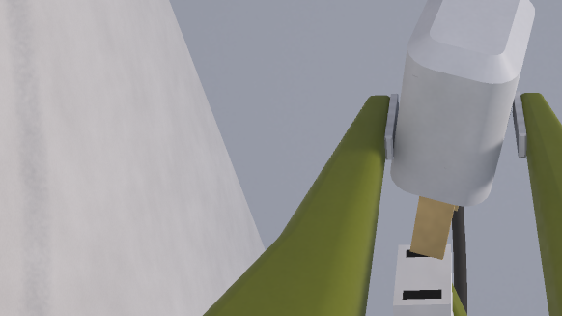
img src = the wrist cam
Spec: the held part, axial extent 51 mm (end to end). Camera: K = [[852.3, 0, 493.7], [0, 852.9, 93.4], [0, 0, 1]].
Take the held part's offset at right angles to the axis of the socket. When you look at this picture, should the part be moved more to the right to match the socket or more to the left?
left
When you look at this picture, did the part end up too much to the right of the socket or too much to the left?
right
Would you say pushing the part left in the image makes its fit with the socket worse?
No
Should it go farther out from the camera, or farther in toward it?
Farther in toward the camera, 1 mm.
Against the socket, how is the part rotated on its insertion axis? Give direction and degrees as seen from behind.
Clockwise 11.7°
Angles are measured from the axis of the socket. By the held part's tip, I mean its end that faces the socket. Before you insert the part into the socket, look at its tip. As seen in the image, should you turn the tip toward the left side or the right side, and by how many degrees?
The right side, 8.6 degrees
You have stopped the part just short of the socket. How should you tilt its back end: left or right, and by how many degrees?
Left, 8.6°
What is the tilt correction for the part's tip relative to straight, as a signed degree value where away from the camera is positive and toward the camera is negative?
-14.2°
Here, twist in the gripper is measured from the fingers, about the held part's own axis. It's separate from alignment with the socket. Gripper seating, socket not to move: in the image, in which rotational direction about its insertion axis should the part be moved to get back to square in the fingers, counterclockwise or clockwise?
Counterclockwise
